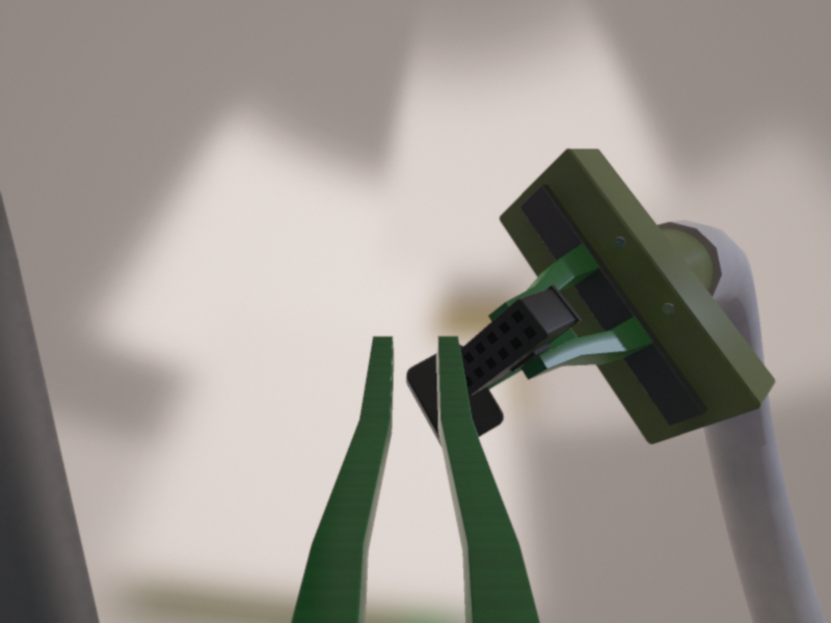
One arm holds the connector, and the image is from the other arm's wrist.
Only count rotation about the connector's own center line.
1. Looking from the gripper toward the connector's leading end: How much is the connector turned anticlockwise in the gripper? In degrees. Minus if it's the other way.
-4
